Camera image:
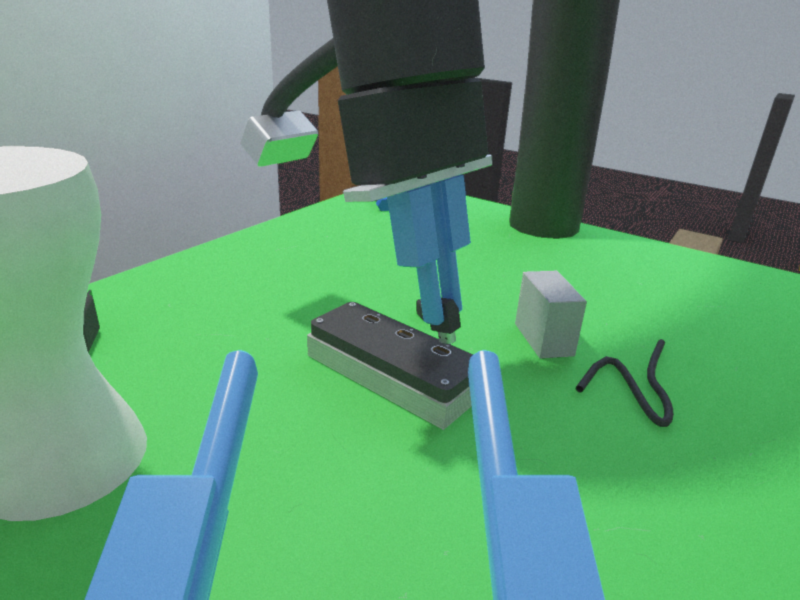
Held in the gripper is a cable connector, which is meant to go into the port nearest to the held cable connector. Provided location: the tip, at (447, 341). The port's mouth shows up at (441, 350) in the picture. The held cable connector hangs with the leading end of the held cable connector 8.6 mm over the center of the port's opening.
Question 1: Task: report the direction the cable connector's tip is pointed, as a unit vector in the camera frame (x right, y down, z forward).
[0.15, 0.94, 0.31]
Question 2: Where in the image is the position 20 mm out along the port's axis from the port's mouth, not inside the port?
(443, 321)
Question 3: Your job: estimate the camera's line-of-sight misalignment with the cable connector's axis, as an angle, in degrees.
67 degrees
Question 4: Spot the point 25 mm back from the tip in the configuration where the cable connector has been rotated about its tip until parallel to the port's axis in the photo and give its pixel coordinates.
(451, 303)
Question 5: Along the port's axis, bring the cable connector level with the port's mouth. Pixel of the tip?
(446, 353)
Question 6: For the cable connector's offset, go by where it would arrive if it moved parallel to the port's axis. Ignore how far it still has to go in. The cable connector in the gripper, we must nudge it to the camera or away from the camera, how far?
Away from the camera, 2.2 mm.
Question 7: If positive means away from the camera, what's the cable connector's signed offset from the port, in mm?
-2.2 mm
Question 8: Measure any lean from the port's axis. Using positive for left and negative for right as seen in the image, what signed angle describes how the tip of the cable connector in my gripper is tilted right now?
-12°
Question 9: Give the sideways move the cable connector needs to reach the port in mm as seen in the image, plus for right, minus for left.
-3.2 mm
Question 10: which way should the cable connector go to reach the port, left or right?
left
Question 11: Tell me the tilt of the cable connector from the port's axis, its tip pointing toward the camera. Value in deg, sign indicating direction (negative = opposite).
8
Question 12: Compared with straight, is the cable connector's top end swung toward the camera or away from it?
The top end is swung away from the camera.
